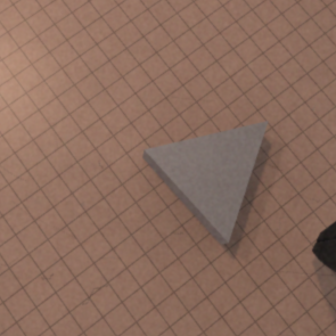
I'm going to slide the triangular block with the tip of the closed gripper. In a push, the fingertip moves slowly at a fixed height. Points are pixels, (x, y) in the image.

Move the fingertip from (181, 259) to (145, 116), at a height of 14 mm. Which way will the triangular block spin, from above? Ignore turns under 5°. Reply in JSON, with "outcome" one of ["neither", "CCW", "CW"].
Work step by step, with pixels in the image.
In the image, it goes mostly up.
The center of mass is at (210, 173).
The push's line passes left of the center of mass.
Pushing up, left of the center of mass, turns it clockwise.
Answer: {"outcome": "CW"}
